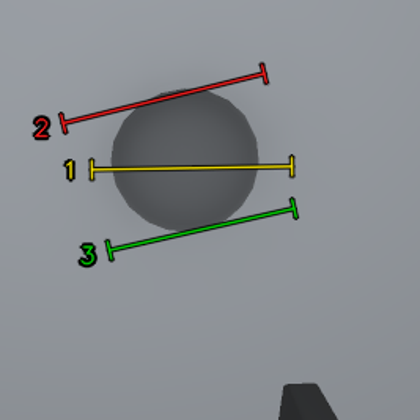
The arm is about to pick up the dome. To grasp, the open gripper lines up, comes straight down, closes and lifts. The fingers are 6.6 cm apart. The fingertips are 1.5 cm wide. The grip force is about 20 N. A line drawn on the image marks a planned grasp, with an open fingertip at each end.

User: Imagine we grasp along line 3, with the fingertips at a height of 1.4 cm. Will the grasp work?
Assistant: No.
